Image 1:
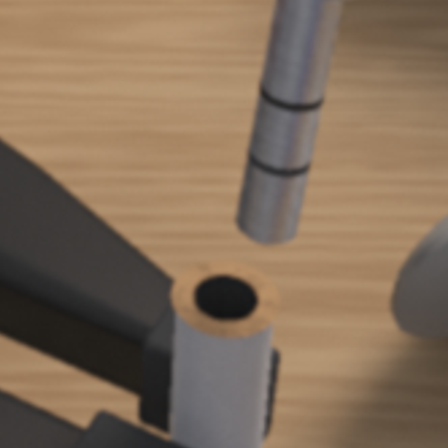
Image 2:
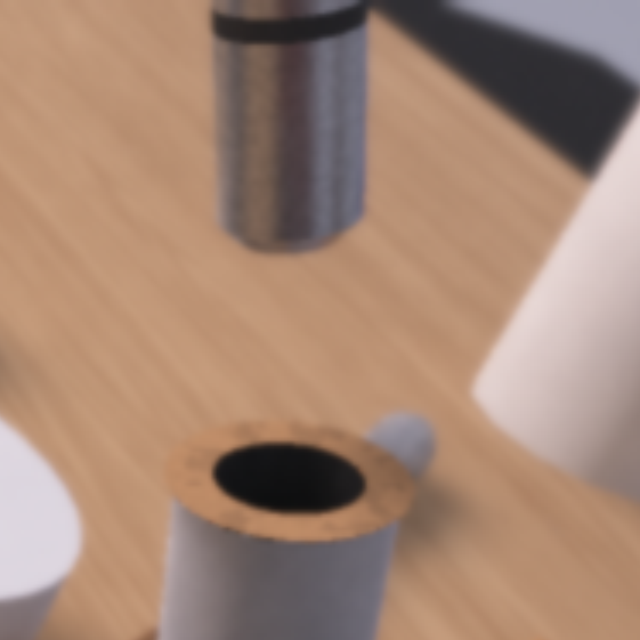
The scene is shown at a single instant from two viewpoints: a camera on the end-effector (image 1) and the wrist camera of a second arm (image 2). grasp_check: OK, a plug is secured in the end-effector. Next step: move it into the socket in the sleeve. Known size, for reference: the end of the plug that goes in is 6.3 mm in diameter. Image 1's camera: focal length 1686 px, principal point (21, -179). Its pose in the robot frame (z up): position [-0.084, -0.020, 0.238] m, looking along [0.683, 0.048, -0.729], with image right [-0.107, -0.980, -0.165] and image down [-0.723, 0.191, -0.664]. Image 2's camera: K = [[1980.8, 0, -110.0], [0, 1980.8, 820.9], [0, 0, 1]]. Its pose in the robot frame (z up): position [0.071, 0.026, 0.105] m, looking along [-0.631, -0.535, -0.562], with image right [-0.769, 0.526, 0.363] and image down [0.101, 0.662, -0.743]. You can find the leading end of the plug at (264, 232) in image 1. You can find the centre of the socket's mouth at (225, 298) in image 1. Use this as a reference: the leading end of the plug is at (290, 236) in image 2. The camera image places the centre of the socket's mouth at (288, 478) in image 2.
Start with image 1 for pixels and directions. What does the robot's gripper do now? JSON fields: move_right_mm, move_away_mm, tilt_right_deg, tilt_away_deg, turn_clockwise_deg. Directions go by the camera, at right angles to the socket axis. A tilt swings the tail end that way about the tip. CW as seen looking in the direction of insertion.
{"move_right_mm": -3.5, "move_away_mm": 0.6, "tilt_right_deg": -5, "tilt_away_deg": -5, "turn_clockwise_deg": 0}
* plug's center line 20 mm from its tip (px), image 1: (296, 63)
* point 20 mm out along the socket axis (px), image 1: (236, 147)
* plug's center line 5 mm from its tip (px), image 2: (289, 121)
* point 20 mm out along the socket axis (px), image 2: (352, 24)
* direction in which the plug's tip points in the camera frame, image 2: [0.12, 0.81, 0.58]
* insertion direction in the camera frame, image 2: [0.00, 0.78, 0.62]
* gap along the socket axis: 10.0 mm
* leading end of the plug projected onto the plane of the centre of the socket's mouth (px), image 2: (263, 442)
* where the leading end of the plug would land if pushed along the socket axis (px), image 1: (258, 305)

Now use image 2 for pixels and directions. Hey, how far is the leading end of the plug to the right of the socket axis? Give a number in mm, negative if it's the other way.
-1.4

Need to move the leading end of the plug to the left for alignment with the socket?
no
